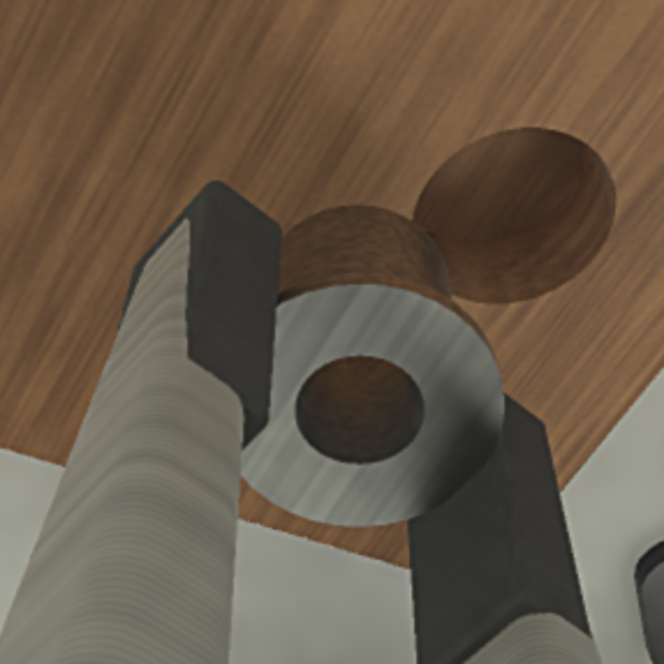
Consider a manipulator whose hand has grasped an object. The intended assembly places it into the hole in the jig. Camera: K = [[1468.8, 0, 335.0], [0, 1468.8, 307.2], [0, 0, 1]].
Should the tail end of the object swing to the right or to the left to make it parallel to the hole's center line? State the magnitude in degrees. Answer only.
Right, 6°
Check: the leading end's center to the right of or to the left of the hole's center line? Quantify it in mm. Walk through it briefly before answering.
Leading end at [356, 289], hole at [514, 219]
Gap along the axis ≈ 9.5 mm
Pushed straight in, it lands at [340, 233]
Its miss has a component of 167.6 px to the left
Scale that way ≈ 10.07 px/mm
Offset = 167.6 / 10.07 = 16.6 mm
Answer: Left, 16.6 mm
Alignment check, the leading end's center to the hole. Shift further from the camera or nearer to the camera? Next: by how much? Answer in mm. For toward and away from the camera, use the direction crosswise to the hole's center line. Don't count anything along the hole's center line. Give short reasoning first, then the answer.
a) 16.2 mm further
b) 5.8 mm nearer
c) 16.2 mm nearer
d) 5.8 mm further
Leading end at [356, 289], hole at [514, 219]
Gap along the axis ≈ 9.5 mm
Pushed straight in, it lands at [340, 233]
Its miss has a component of 47.2 px nearer to the camera
Scale that way ≈ 8.17 px/mm
Offset = 47.2 / 8.17 = 5.8 mm
Answer: d
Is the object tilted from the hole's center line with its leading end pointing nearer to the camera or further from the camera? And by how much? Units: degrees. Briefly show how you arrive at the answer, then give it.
Leading end at [356, 289]
20 mm back along its center line: [359, 406]
If it were straight, that would be at [395, 429]
The difference has a component of 30.3 px nearer to the camera
At about 9.08 px/mm, that's 30.3 / 9.08 = 3.3 mm
Its tail end leans asin(3.3 / 20) = 9° that way, so its leading end points further from the camera
Answer: Further, 9°
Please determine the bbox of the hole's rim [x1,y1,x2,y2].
[411, 127, 616, 304]
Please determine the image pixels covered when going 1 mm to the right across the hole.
10.0
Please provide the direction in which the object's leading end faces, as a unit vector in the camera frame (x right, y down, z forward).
[0.00, -0.49, 0.87]
